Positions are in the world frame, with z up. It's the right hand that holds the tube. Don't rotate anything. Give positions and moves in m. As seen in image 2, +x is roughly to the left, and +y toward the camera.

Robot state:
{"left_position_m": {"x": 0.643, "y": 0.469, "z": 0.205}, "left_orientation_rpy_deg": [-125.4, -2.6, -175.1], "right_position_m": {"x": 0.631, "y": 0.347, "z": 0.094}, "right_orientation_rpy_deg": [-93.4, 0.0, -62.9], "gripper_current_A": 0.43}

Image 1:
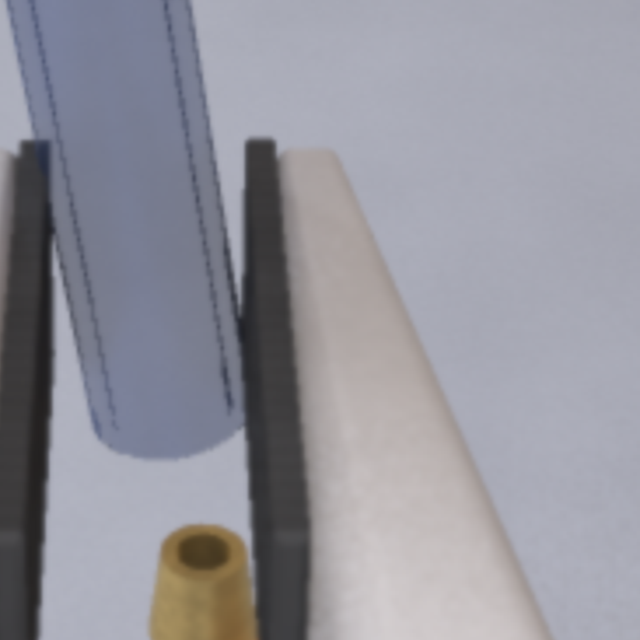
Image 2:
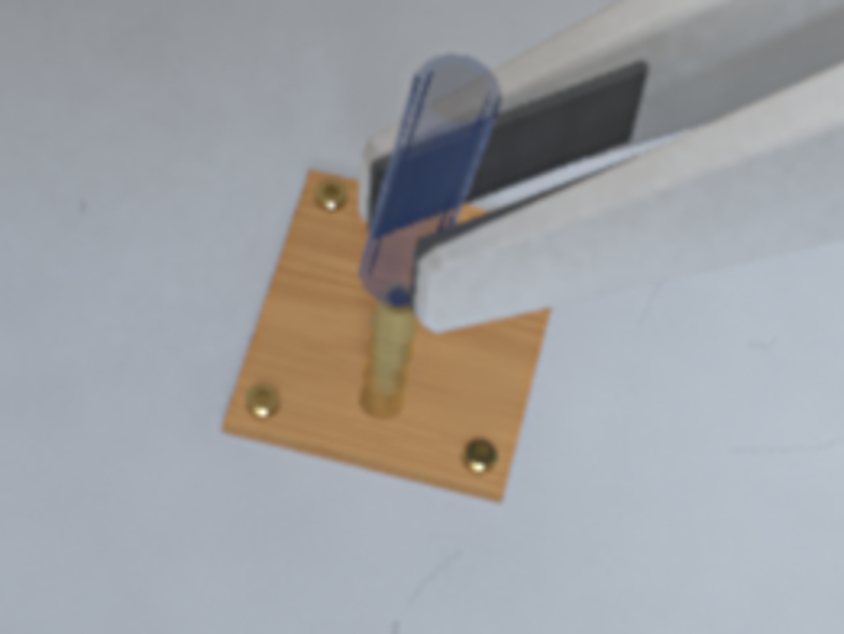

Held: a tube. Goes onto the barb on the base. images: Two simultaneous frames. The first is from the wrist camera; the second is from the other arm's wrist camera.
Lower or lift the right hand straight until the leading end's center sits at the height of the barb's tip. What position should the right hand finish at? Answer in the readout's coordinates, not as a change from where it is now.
{"x": 0.631, "y": 0.347, "z": 0.084}

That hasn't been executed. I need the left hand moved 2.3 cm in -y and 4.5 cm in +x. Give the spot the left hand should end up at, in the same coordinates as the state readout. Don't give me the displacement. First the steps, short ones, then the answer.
Now at {"x": 0.643, "y": 0.469, "z": 0.205}
Move by {"x": 0.045, "y": -0.023, "z": 0.000}
x: 0.643 + 0.045 = 0.688
y: 0.469 - 0.023 = 0.446
z: 0.205 + 0.000 = 0.205
Answer: {"x": 0.688, "y": 0.446, "z": 0.205}
